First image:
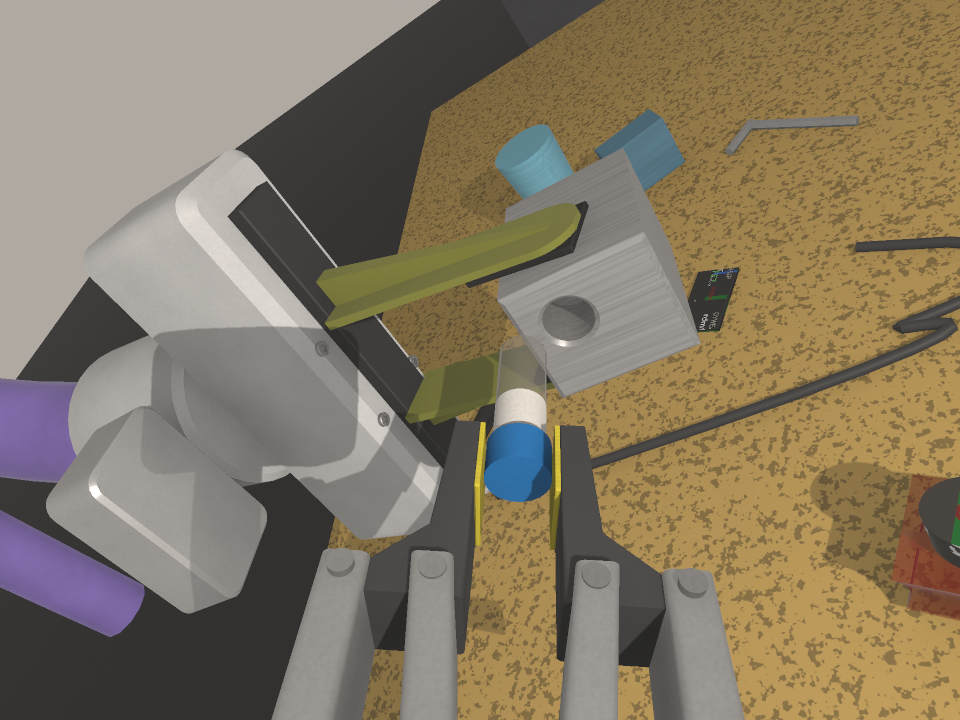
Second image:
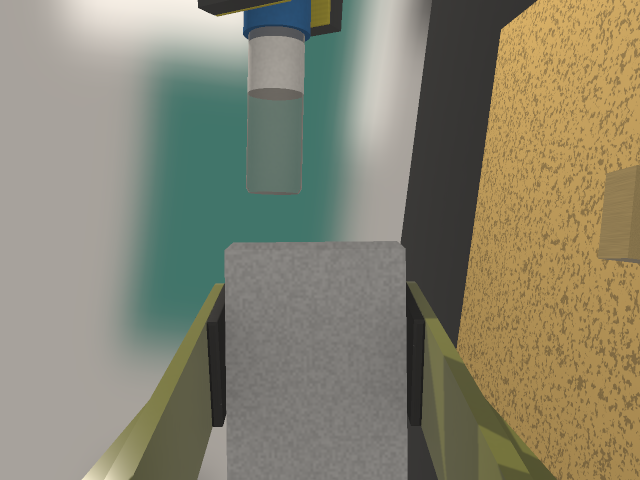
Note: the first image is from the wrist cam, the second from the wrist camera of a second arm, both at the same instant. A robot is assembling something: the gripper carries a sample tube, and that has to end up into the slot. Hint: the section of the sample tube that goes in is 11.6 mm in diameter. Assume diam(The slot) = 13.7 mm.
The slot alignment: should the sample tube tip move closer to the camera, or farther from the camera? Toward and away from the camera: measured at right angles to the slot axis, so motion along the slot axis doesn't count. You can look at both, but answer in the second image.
farther
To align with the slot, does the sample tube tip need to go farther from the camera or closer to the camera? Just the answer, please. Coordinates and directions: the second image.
farther
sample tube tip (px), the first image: (523, 351)
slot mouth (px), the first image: (568, 321)
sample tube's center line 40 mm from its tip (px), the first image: (518, 472)
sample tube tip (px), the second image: (273, 193)
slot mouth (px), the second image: (293, 242)
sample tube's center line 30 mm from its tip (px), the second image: (276, 48)
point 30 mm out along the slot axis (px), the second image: (291, 109)
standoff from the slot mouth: 10.2 mm
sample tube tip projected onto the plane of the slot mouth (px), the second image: (274, 242)
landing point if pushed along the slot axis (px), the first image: (523, 328)
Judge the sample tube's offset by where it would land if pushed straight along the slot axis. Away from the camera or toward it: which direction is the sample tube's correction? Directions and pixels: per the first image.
Toward the camera.
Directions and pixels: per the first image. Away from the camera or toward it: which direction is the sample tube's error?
Away from the camera.
